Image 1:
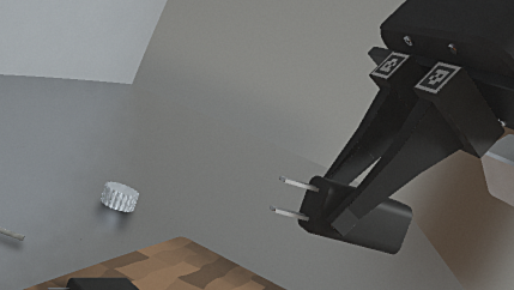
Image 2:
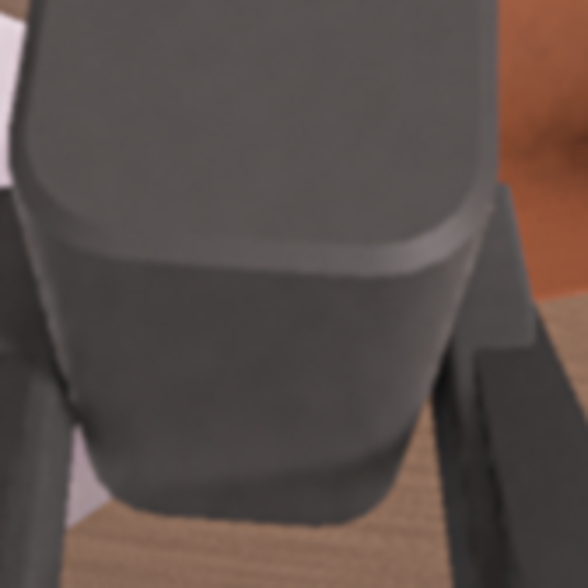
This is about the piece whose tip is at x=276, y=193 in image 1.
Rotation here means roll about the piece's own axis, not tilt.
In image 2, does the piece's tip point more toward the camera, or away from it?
Away

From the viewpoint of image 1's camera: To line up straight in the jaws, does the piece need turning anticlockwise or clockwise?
Clockwise
